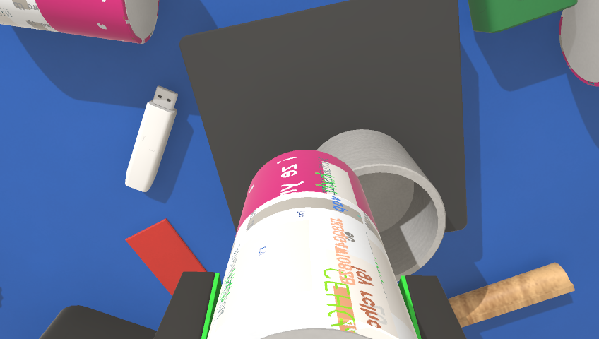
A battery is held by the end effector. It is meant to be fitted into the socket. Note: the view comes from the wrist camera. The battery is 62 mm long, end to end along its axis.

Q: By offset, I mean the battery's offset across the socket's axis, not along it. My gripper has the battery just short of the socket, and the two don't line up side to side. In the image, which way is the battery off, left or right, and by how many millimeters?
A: Left, 18.2 mm

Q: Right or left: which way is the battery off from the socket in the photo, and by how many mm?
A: Left, 18.2 mm

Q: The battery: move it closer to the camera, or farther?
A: Farther

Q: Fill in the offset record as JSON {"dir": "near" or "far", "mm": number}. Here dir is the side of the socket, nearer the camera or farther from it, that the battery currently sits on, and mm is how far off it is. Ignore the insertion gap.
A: {"dir": "near", "mm": 12.5}
